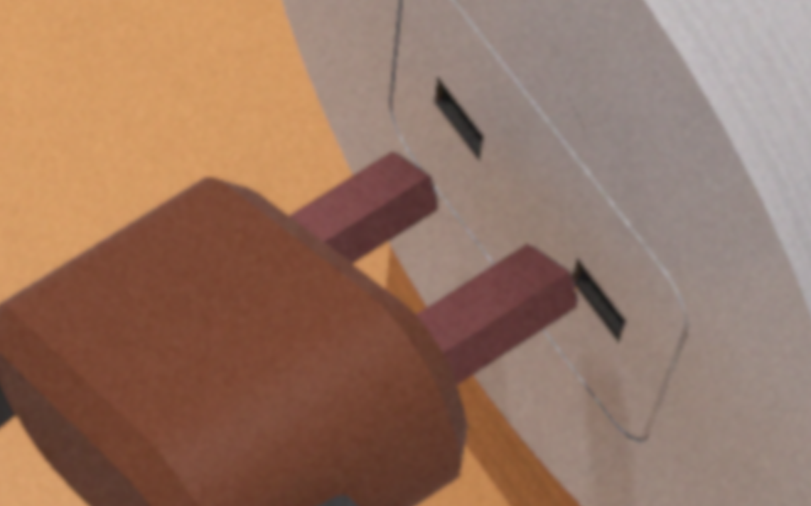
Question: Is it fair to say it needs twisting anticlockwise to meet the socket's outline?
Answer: No

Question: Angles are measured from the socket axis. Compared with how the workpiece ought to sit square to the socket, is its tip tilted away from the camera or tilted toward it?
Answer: Away from the camera

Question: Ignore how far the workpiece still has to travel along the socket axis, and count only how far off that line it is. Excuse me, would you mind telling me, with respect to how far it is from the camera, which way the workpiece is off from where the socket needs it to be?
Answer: Too near the camera

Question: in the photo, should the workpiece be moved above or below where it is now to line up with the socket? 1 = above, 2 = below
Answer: 2

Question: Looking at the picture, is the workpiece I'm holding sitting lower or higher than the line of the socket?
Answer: higher

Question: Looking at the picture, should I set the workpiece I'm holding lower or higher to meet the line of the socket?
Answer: lower
